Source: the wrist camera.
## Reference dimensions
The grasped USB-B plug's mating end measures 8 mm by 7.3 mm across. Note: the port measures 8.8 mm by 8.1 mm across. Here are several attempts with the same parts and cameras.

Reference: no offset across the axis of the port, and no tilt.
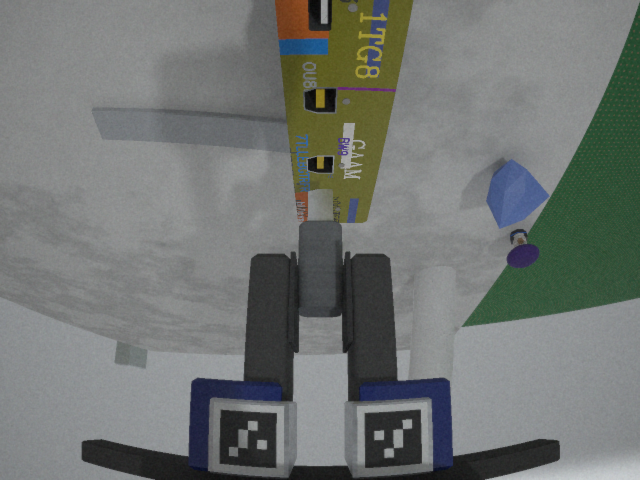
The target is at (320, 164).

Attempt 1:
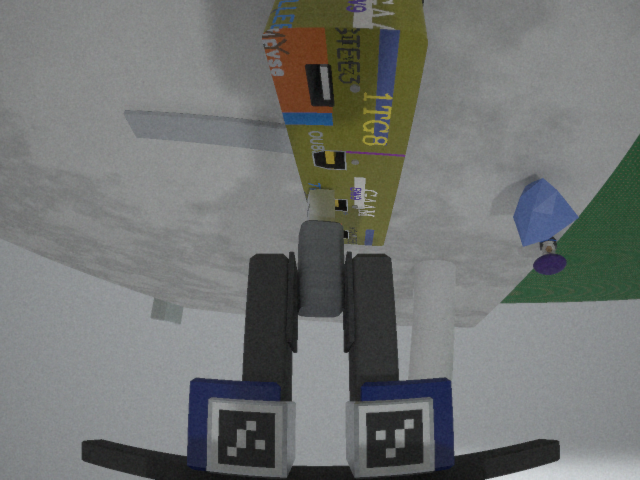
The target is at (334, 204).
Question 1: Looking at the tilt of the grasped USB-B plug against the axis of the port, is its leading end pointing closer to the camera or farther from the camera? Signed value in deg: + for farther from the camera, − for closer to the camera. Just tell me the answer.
6.9

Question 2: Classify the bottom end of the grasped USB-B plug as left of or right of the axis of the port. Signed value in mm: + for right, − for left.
-4.9
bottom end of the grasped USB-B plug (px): (320, 195)

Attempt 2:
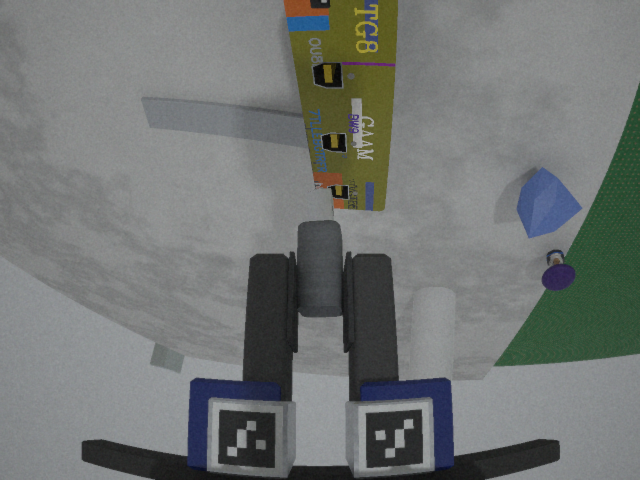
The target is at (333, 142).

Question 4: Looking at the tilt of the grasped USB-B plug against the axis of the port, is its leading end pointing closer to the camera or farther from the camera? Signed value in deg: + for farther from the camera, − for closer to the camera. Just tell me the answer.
-3.3

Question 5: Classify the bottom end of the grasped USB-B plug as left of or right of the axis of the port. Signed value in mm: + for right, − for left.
-1.5
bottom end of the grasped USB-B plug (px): (320, 195)

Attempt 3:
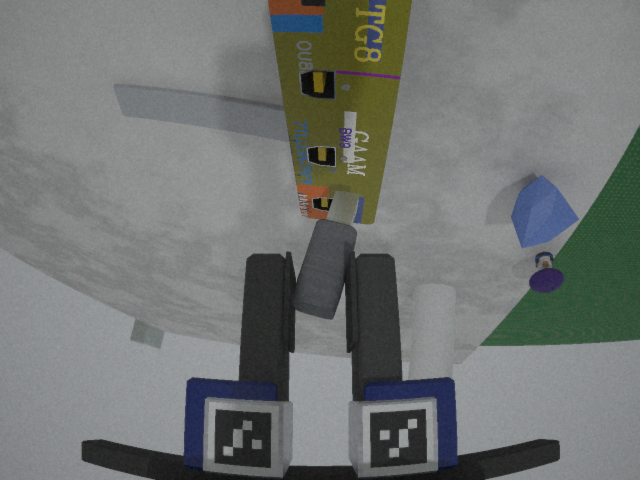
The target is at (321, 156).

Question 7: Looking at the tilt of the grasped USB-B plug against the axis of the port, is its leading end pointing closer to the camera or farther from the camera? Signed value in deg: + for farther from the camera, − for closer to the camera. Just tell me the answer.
-0.5

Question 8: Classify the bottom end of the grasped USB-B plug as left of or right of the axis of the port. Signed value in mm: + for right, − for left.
9.5
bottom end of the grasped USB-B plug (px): (346, 198)

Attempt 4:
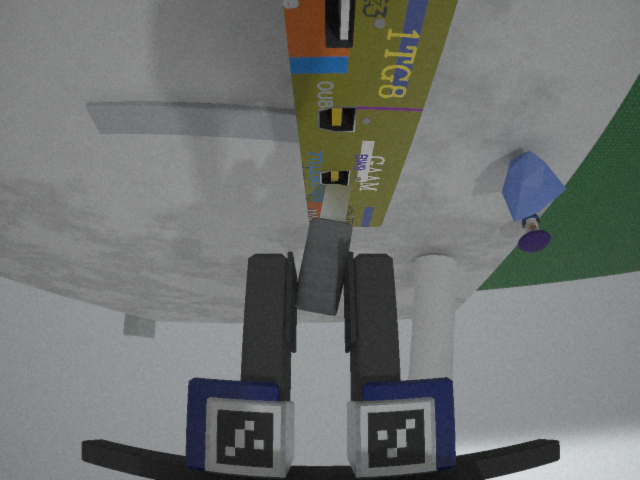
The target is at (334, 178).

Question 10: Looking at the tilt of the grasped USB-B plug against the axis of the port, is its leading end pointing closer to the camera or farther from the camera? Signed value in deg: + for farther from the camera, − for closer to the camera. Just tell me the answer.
-1.9

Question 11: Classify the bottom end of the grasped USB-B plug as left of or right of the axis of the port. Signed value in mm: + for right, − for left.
1.0
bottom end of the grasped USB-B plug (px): (338, 189)

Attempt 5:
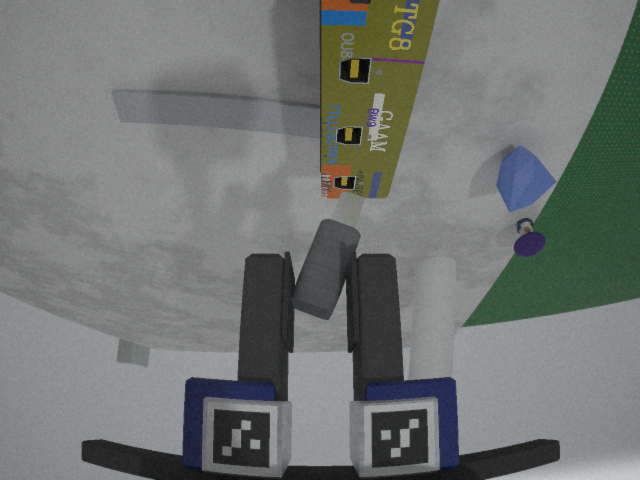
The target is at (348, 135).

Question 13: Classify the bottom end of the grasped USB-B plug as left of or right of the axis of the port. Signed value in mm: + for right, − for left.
-0.3
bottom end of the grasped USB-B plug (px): (351, 199)

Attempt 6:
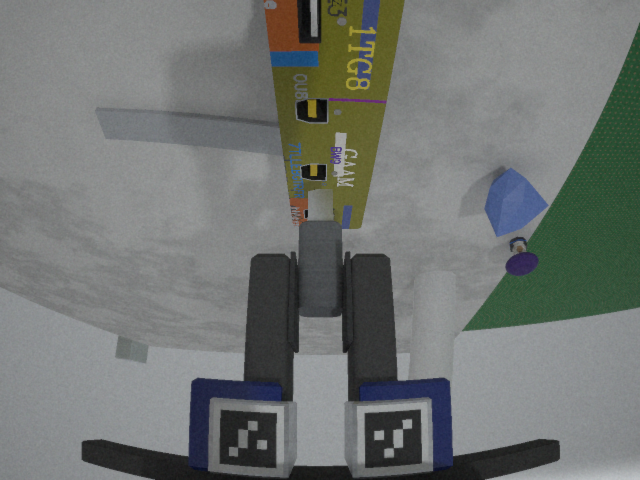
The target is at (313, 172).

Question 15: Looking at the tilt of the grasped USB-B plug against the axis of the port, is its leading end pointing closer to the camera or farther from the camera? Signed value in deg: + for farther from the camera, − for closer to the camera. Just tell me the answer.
0.1

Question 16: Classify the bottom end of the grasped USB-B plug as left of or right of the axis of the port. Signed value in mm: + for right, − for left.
2.5
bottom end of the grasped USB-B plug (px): (320, 195)

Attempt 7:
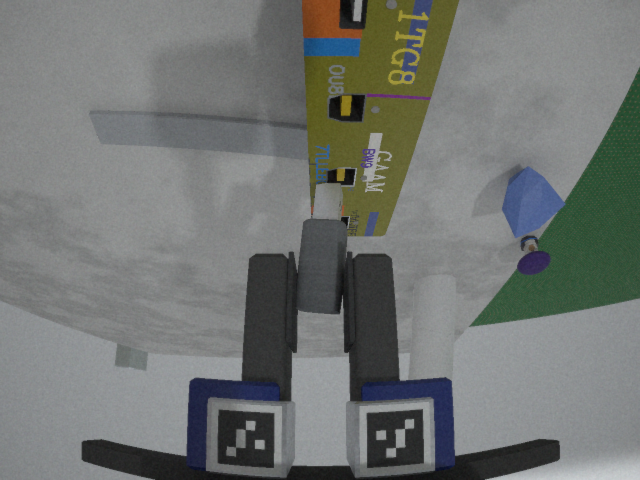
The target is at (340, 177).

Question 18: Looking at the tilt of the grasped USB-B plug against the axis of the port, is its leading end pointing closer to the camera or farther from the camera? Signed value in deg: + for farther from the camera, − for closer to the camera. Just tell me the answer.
-8.6

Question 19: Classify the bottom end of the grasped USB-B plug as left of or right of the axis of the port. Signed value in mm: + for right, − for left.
-3.4
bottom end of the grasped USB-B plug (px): (329, 188)
